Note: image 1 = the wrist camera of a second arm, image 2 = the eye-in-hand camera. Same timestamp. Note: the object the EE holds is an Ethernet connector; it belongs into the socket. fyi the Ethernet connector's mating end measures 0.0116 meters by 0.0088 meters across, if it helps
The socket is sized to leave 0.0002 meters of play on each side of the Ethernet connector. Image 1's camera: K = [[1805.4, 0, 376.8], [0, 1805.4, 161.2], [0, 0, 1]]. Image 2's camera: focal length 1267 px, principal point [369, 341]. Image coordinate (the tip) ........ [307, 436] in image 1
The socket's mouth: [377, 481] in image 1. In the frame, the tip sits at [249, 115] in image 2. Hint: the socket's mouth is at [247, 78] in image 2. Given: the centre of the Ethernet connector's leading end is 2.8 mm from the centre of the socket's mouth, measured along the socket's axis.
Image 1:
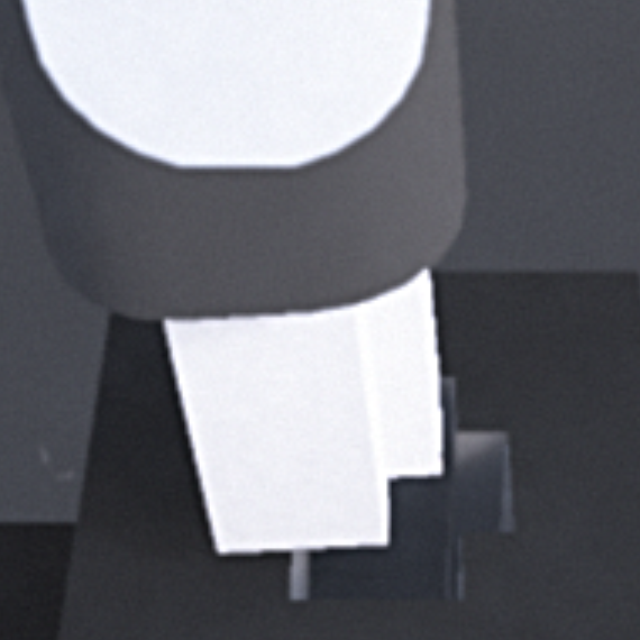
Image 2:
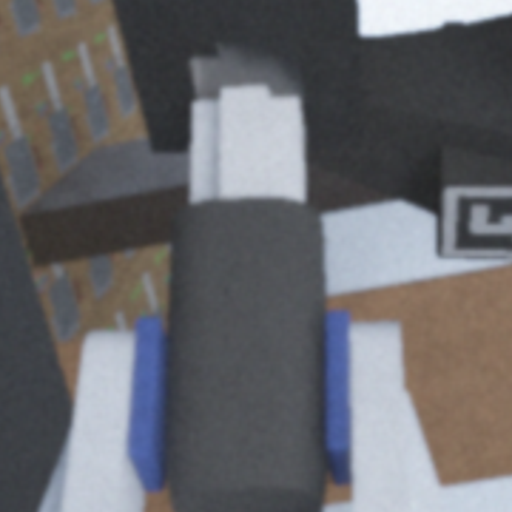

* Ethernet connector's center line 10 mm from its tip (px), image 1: [278, 265]
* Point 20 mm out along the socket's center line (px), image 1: [377, 117]
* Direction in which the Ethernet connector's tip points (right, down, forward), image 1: [0.08, 0.75, 0.66]
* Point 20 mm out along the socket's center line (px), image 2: [243, 224]
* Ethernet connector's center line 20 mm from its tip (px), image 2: [249, 271]
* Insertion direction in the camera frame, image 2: [-0.03, -0.86, 0.51]
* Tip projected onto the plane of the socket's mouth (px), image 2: [250, 96]
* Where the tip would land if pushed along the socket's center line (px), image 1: [309, 480]
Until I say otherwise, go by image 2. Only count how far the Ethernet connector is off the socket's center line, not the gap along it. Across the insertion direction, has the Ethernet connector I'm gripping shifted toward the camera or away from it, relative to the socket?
It has shifted away from the camera.
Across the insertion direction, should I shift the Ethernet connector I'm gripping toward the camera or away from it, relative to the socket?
I should shift it toward the camera.
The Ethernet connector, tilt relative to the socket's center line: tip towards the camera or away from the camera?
Towards
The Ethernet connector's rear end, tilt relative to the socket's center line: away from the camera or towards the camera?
Away
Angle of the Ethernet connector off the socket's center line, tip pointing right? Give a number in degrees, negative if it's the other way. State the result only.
-1
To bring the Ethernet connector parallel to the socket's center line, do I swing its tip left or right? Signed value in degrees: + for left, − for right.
-1
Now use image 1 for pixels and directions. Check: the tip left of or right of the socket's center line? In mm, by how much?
3 mm left
